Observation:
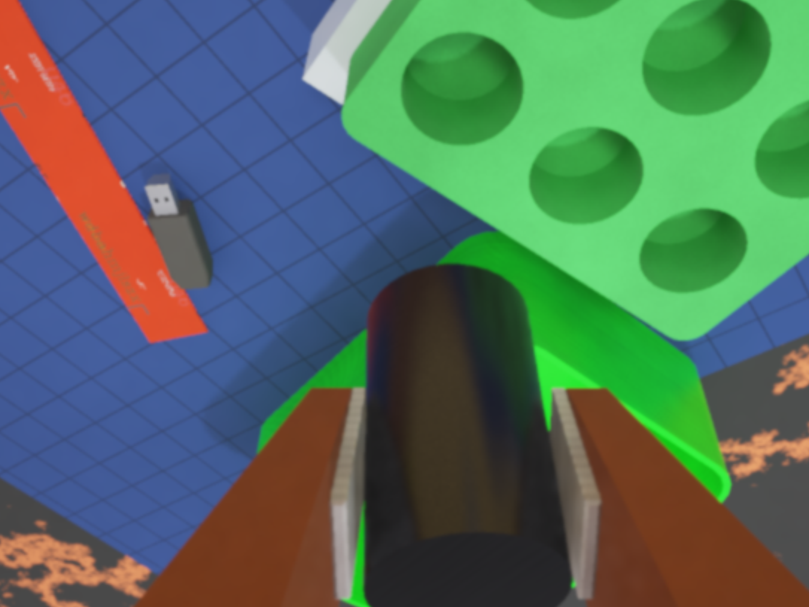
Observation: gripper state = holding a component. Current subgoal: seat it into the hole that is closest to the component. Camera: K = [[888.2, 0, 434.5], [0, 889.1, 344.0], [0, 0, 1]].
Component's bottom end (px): (447, 325)
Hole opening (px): (462, 91)
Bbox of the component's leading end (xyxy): [366, 263, 528, 379]
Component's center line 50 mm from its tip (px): (465, 559)
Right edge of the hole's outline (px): (523, 89)
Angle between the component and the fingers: 25 deg
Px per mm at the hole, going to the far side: 3.6
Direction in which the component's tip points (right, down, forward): [-0.04, -0.72, 0.69]
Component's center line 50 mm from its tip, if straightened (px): (451, 552)
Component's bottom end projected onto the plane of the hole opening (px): (444, 109)
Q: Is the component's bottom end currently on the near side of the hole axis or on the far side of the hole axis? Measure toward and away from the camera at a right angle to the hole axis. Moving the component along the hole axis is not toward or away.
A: Far side
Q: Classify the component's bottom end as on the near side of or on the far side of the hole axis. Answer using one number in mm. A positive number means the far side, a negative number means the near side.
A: 4.8
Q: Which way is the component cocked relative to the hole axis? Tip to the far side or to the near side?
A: Near side
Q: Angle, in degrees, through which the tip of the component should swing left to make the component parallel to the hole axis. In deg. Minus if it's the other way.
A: -2
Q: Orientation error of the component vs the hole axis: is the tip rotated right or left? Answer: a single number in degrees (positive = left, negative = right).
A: 2
